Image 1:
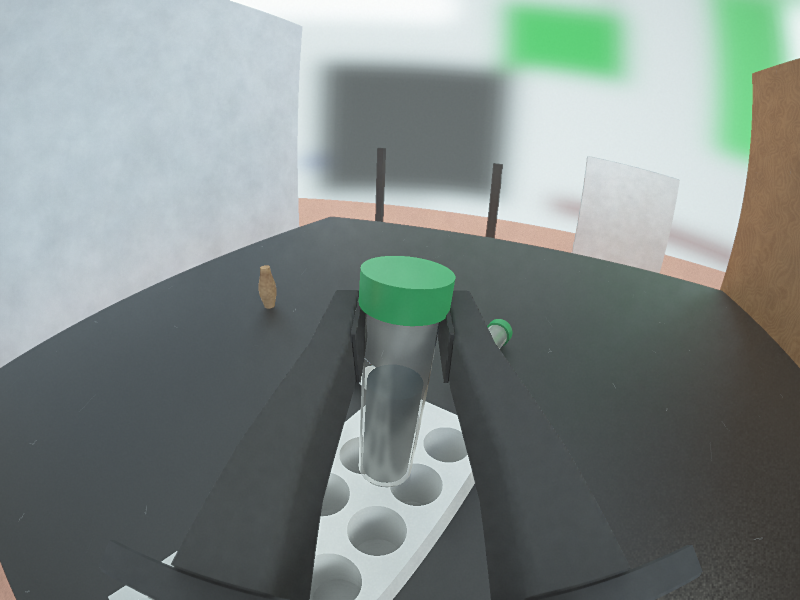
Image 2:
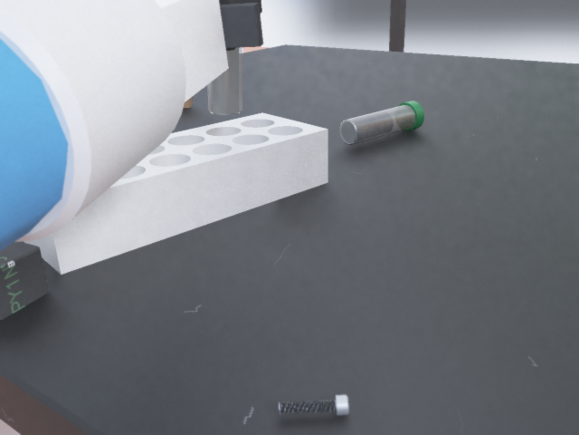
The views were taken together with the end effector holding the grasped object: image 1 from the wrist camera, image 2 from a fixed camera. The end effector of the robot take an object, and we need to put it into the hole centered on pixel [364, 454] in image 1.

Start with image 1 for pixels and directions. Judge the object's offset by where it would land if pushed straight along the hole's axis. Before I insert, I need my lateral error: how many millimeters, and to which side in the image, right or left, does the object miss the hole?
8.5 mm, right
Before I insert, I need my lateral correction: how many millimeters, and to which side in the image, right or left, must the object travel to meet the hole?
8.5 mm, left
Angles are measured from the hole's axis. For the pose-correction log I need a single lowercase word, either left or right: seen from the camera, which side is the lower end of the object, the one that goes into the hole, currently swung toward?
left
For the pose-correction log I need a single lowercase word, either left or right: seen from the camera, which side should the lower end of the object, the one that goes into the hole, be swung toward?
right
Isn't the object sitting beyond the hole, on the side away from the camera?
No
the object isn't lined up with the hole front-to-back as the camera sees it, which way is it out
forward, toward the camera
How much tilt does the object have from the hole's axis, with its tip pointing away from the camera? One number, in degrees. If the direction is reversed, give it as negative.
-1
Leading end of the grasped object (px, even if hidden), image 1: (385,467)
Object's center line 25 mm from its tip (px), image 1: (390,422)
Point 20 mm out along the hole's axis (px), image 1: (362,425)
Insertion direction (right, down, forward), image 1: [-0.04, 0.90, 0.43]
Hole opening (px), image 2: (223,131)
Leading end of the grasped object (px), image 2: (225,111)
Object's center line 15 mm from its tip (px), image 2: (224,85)
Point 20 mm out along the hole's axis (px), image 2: (221,99)
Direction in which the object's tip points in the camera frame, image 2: [-0.03, 0.92, 0.39]
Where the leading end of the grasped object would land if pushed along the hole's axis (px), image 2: (227,140)
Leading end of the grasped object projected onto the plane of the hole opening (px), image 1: (384,491)
